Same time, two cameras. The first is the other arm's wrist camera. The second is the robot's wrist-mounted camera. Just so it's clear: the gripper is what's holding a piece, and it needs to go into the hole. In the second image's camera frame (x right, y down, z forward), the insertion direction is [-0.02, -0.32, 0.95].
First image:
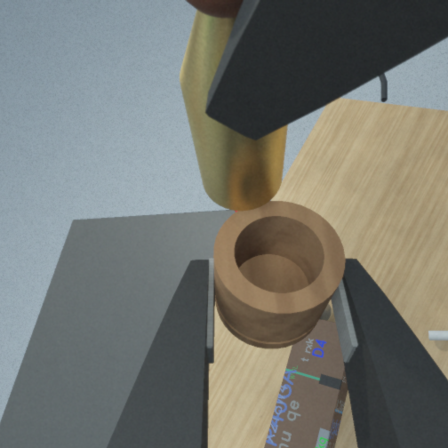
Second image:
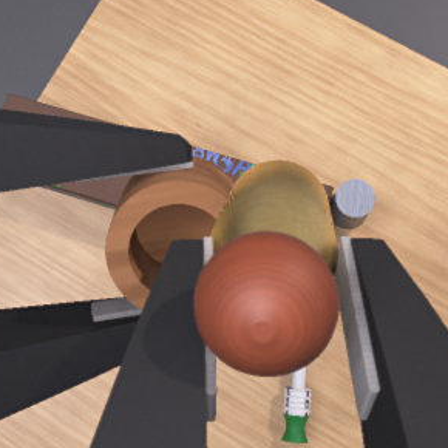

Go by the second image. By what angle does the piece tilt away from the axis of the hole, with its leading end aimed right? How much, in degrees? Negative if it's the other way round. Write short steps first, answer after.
Leading end at x=277, y=209
50 mm back along its center line: x=268, y=286
If it were straight, that would be at x=317, y=309
The difference has a component of 46.0 px left
At about 6.98 px/mm, that's 46.0 / 6.98 = 6.6 mm
Its tail end leans asin(6.6 / 50) = 8° that way, so its leading end points right
=> 8

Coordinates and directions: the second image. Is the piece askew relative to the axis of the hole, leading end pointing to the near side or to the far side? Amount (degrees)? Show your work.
Leading end at x=277, y=209
50 mm back along its center line: x=268, y=286
If it were straight, that would be at x=317, y=309
The difference has a component of 27.7 px to the near side
At about 6.36 px/mm, that's 27.7 / 6.36 = 4.4 mm
Its tail end leans asin(4.4 / 50) = 5° that way, so its leading end points to the far side
=> Far side, 5°

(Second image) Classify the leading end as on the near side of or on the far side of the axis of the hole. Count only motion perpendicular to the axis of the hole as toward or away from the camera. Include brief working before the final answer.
The second image: leading end at x=277, y=209, hole at x=179, y=252
The first image: leading end at x=242, y=176, hole at x=279, y=252
Let g be the gap along the axis, d the offset away from the second image's camera, and s the offset to the right in the second image
s ≈ 22.5 mm
In the second image it looks -10.4 mm out along the axis: 0.35 g + 0.92 d - 0.2 s = -10.4
In the first image it looks 17.6 mm out along the axis: 0.53 g + 0.27 d + 0.8 s = 17.6
Solving: g = 3.1 mm, d = -7.6 mm
=> Near side
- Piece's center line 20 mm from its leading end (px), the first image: x=238, y=124
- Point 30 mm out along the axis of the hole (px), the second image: x=175, y=310
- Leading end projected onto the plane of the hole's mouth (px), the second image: x=276, y=205
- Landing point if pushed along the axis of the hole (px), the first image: x=241, y=184

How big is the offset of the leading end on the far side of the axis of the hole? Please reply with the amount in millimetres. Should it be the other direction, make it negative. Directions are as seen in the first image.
20.4

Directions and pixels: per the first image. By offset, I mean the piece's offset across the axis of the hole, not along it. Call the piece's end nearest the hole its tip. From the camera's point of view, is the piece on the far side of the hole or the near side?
The far side

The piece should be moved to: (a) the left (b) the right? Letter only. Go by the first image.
b

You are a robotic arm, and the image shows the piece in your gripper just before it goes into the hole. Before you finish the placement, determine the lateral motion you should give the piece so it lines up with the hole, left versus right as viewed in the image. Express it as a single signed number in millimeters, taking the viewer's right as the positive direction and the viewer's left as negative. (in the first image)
+12.1 mm
